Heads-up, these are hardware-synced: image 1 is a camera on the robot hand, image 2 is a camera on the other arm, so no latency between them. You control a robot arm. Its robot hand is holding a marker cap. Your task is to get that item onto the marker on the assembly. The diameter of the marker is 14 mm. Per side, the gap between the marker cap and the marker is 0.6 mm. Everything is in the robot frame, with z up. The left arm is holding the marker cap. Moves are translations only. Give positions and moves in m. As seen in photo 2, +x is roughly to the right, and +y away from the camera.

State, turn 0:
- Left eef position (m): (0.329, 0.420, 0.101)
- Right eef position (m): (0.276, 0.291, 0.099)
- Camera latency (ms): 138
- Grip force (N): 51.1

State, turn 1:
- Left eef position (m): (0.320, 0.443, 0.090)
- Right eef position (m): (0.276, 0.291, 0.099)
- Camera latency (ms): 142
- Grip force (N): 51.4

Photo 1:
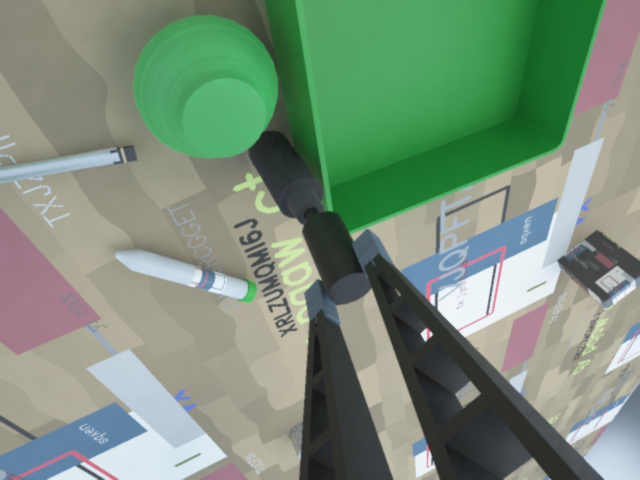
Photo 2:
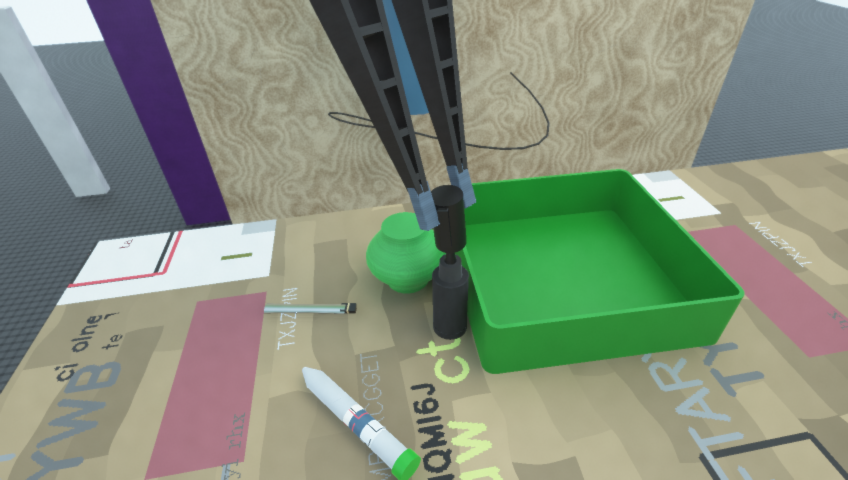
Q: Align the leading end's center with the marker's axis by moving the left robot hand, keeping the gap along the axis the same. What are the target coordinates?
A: (0.320, 0.441, 0.090)

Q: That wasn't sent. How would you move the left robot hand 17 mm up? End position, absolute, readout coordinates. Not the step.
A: (0.320, 0.443, 0.107)
